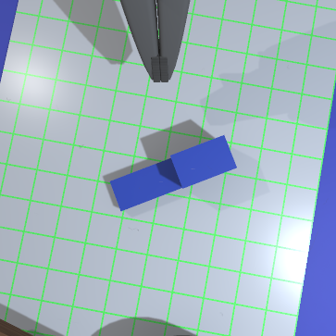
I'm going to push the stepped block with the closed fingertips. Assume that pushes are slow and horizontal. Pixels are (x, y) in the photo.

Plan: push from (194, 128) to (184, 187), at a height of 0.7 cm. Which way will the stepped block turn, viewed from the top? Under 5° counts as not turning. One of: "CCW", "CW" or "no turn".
CW
